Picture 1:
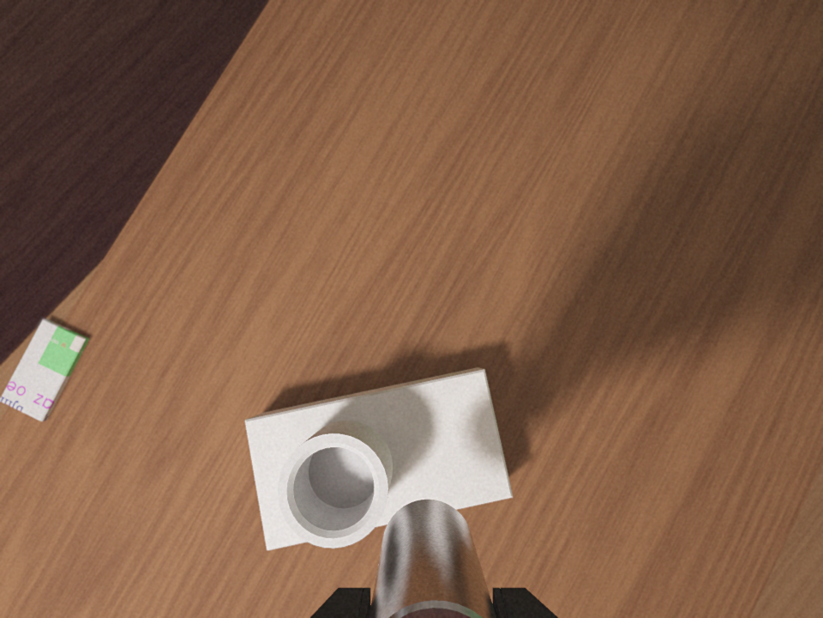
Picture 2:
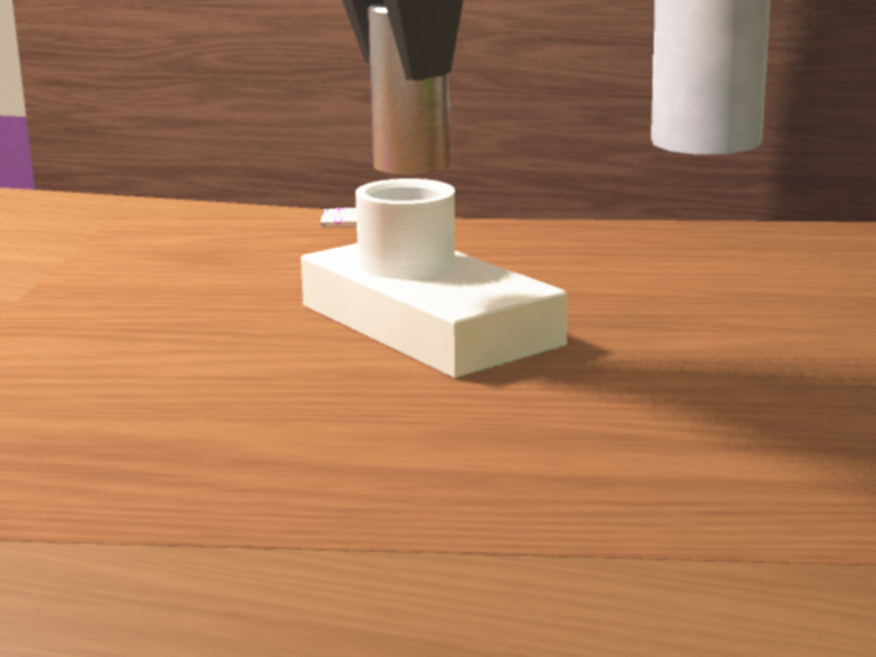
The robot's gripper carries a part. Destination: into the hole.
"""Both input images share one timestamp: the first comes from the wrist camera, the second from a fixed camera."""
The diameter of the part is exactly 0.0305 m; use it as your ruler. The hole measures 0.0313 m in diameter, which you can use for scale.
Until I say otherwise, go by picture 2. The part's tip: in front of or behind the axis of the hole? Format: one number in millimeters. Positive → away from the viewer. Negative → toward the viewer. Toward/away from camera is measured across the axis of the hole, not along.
-37.5

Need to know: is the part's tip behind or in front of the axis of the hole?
in front

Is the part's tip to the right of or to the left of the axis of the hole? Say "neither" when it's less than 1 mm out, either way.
right

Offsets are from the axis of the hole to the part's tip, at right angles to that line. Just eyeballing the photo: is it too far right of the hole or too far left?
It's too far right.

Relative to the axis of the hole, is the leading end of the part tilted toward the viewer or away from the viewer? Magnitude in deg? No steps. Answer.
0°

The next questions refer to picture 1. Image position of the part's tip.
(427,546)

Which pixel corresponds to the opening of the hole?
(332,490)

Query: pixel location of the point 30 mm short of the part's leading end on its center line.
(430,594)

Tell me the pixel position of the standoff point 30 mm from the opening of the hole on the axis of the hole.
(315,519)

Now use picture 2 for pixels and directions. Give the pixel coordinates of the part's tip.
(411,165)

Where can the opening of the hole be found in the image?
(405,190)

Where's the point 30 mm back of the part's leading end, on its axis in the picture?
(410,90)

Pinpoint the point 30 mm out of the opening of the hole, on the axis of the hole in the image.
(403,121)

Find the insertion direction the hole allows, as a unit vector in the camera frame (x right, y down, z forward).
[0.01, 0.94, 0.34]

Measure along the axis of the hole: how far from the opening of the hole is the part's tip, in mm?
19.8 mm

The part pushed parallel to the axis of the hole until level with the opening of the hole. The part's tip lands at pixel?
(412,213)

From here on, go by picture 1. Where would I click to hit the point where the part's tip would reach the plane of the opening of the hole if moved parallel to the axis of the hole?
(426,523)

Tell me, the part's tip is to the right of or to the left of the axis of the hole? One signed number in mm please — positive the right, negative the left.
37.4

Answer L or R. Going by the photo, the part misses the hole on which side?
R
